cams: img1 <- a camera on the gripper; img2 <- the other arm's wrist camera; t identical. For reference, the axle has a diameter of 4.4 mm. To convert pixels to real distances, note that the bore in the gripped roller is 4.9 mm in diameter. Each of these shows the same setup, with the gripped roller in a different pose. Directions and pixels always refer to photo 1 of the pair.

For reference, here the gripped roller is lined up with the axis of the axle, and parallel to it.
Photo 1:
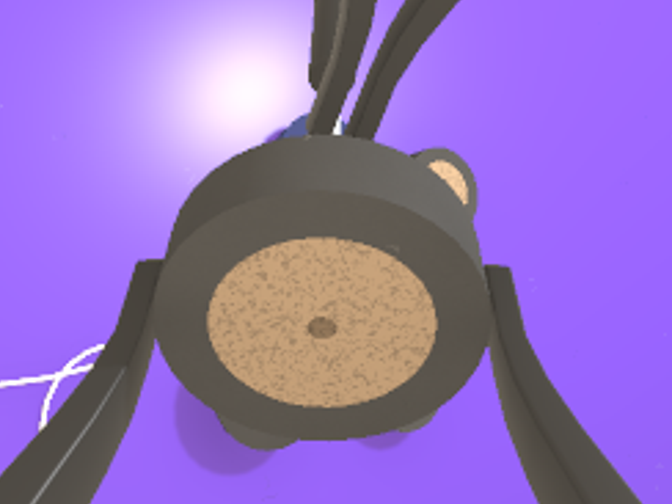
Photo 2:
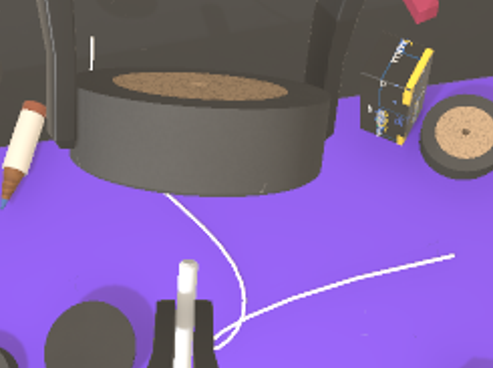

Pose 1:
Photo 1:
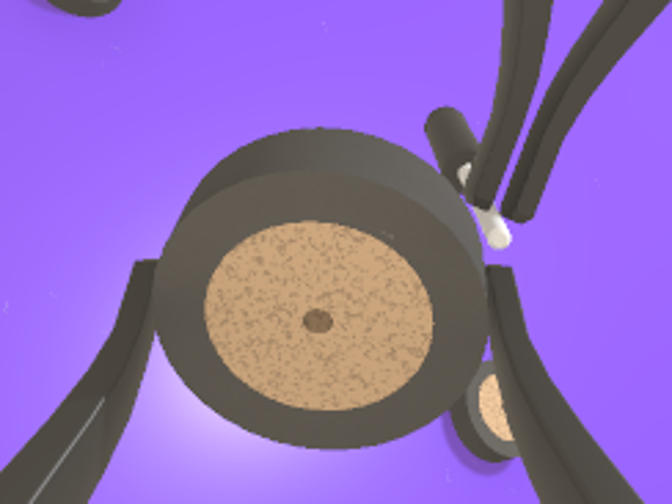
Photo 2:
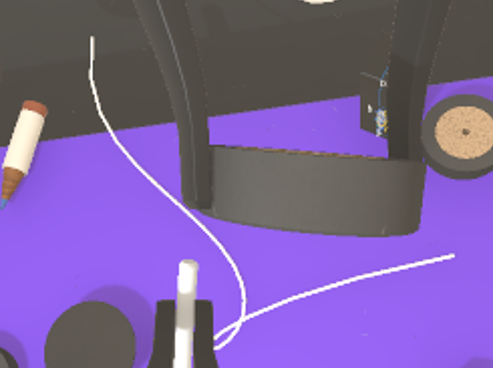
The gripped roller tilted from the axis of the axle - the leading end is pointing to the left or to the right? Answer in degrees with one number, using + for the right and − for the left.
7
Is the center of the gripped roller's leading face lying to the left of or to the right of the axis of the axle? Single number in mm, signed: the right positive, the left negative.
-31.0
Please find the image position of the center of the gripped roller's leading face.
(328, 265)
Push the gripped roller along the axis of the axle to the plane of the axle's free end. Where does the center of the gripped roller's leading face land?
(329, 250)

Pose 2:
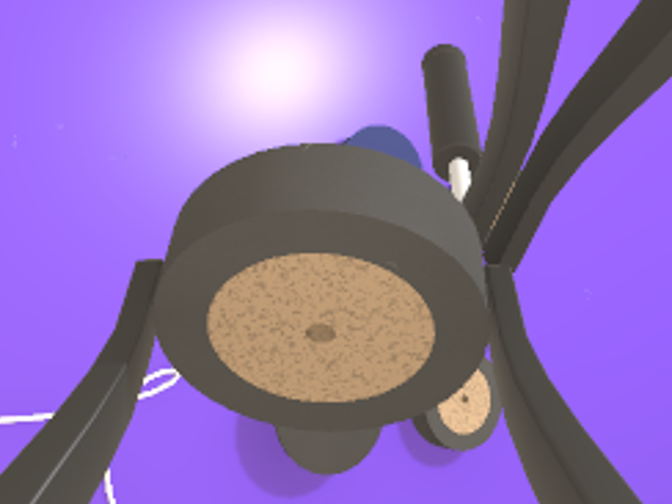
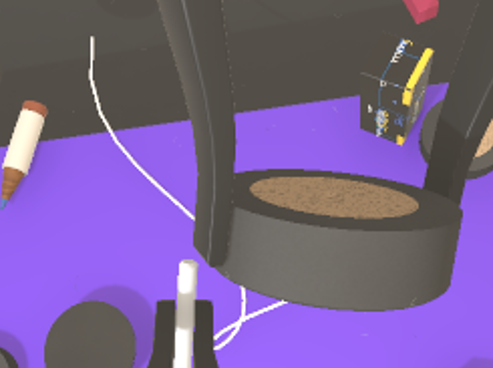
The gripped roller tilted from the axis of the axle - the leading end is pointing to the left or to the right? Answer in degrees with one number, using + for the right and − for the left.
1
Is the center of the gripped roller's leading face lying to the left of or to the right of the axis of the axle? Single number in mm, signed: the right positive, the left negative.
-27.0
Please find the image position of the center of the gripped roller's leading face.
(326, 261)
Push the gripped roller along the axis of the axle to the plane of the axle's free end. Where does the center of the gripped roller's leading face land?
(326, 253)
